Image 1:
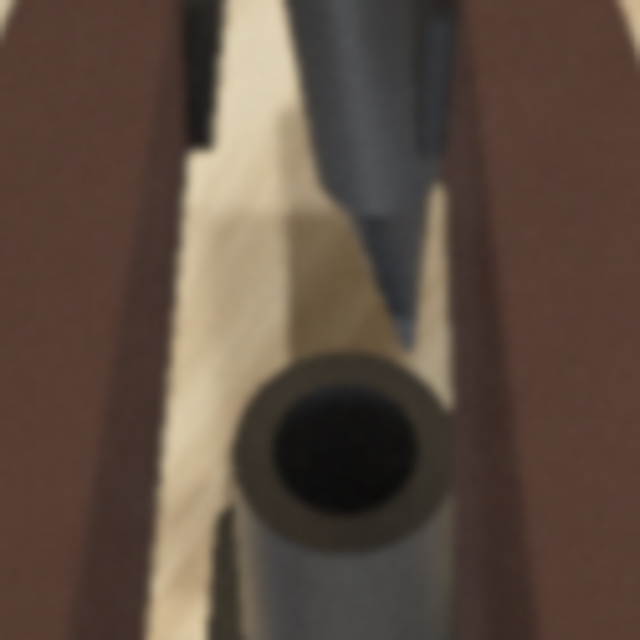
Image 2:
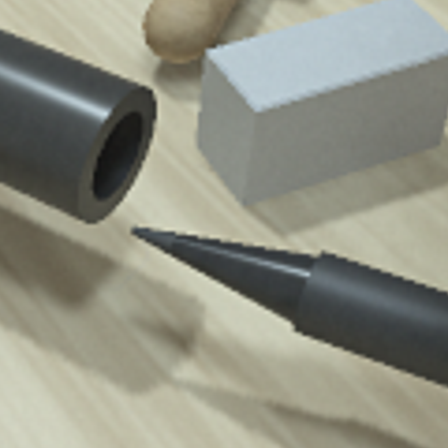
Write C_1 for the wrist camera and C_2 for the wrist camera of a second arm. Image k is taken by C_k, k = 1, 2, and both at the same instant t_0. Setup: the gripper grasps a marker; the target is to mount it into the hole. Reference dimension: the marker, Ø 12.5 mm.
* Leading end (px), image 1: (409, 346)
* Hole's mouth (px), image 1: (344, 447)
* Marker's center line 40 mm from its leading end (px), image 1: (365, 69)
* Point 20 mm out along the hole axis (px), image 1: (342, 320)
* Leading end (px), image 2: (132, 229)
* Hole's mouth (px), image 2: (118, 156)
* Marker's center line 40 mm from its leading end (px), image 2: (393, 320)
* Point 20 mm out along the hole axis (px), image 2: (234, 206)
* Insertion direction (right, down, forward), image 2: [-0.79, -0.40, 0.47]
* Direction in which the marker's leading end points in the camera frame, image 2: [-0.85, -0.32, 0.42]
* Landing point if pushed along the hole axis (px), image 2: (94, 212)
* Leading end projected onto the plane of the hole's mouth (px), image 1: (408, 388)
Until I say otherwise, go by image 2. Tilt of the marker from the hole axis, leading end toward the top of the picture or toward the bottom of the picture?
Down
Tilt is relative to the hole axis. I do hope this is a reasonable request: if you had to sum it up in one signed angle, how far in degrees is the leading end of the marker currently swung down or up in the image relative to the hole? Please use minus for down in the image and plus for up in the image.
-5°
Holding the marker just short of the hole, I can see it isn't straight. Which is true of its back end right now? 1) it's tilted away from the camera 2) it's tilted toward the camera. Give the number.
1
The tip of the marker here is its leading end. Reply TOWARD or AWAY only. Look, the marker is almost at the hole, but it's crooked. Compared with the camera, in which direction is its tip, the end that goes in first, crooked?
TOWARD
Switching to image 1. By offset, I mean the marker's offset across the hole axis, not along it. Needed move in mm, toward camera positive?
6.9 mm
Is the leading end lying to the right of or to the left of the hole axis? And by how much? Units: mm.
Right, 6.6 mm
